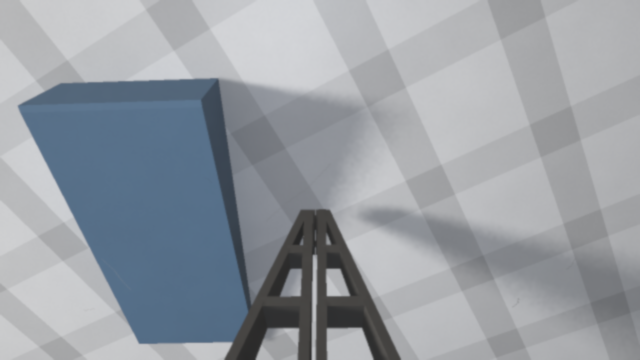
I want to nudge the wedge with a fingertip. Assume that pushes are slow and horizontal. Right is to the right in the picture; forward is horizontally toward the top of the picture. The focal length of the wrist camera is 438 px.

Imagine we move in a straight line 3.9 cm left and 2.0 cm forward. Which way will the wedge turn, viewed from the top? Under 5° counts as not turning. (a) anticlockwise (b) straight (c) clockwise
a
